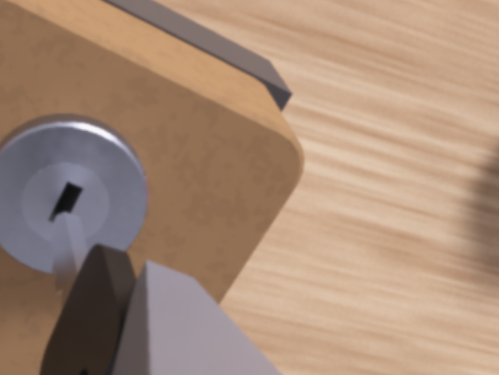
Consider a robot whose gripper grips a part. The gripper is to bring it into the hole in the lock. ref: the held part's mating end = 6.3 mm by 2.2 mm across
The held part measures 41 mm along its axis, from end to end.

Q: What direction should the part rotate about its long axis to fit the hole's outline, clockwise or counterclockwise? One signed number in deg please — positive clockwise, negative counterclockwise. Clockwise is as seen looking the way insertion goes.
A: 4
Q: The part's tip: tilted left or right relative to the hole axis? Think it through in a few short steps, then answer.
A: Tip at (61, 223)
30 mm back along its center line: (87, 353)
If it were straight, that would be at (61, 350)
The difference has a component of 26.6 px right
At about 9.28 px/mm, that's 26.6 / 9.28 = 2.9 mm
Its rear end leans asin(2.9 / 30) = 6° that way, so its tip points left
Final answer: Left
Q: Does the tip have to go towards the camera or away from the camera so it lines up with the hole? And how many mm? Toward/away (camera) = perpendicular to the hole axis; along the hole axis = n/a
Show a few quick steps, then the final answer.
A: Tip at (61, 223), hole at (65, 204)
Gap along the axis ≈ 3.3 mm
Pushed straight in, it lands at (61, 213)
Its miss has a component of 8.7 px away from the camera
Scale that way ≈ 6.53 px/mm
Offset = 8.7 / 6.53 = 1.3 mm
Final answer: Towards, 1.3 mm
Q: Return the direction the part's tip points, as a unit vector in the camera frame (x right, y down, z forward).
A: [-0.14, -0.57, 0.81]
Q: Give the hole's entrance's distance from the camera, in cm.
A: 11.9 cm
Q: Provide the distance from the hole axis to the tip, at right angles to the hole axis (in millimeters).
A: 1.4 mm
